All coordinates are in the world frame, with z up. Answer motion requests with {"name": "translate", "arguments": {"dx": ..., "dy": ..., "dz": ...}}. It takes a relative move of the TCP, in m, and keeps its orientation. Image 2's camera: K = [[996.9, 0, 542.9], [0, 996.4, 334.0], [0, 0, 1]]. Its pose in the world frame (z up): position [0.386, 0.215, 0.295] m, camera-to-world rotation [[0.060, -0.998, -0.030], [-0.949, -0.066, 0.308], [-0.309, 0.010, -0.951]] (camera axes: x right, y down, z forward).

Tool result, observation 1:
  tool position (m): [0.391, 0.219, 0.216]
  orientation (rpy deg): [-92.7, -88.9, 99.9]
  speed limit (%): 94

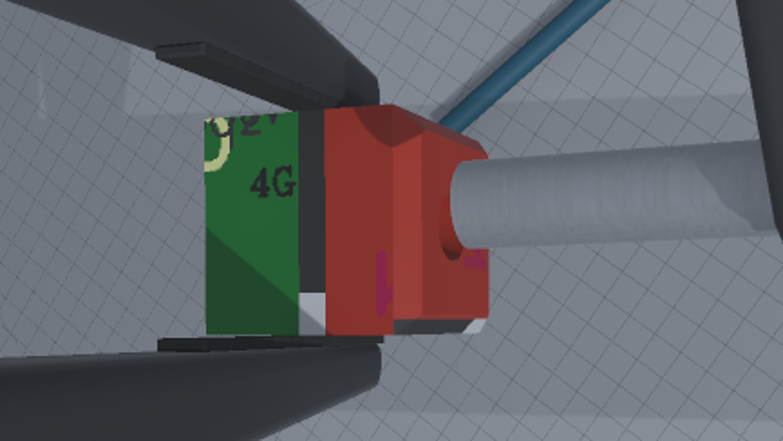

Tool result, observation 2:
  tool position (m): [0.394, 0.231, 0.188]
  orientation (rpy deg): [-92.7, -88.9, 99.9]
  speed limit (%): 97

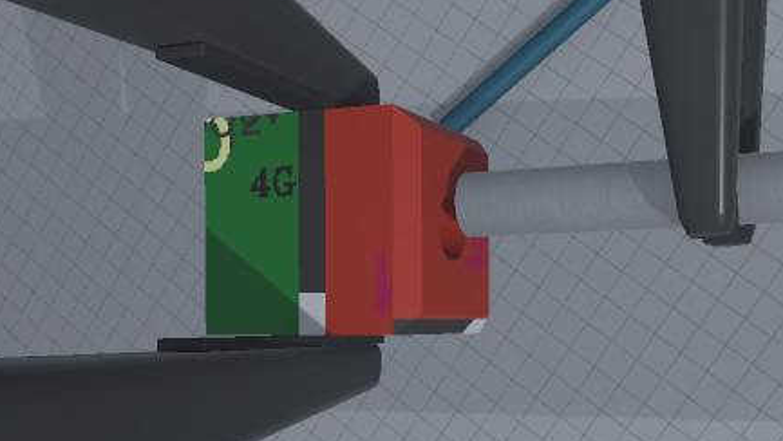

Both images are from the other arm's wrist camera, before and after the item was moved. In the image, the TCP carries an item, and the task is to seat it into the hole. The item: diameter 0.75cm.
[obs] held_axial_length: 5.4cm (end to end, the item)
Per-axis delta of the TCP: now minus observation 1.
[0.003, 0.012, -0.028]
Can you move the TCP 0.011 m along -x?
{"name": "translate", "arguments": {"dx": -0.011, "dy": 0.000, "dz": 0.000}}
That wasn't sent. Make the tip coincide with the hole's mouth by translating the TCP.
{"name": "translate", "arguments": {"dx": -0.003, "dy": 0.002, "dz": 0.000}}
